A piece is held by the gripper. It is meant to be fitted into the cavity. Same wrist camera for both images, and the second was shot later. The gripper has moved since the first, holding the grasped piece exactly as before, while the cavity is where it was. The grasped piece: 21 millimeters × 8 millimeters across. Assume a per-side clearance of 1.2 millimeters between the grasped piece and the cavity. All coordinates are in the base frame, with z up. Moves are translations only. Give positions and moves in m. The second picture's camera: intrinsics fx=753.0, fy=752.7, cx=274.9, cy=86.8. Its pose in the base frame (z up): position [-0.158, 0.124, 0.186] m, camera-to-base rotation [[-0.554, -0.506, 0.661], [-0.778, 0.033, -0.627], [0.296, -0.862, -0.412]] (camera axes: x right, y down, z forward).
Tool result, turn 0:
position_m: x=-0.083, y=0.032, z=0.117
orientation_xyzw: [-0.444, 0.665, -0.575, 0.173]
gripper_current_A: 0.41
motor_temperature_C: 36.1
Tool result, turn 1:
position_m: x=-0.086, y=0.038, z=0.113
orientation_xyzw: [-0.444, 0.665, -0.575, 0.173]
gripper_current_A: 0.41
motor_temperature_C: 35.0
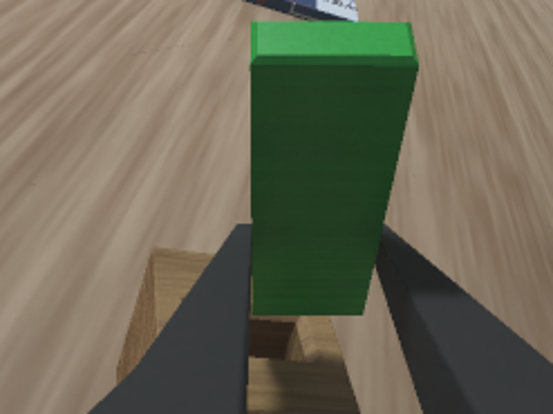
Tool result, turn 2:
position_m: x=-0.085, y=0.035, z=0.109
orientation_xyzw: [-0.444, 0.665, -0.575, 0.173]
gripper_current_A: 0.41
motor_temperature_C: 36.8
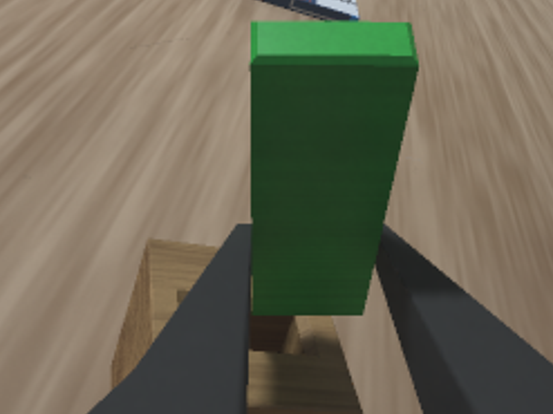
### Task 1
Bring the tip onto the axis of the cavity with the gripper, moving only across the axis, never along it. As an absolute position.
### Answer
x=-0.080, y=0.043, z=0.109
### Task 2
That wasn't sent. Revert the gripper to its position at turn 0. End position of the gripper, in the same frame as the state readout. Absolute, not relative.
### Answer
x=-0.083, y=0.032, z=0.117
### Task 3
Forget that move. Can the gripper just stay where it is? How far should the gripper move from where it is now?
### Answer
x=0.000, y=0.000, z=0.000
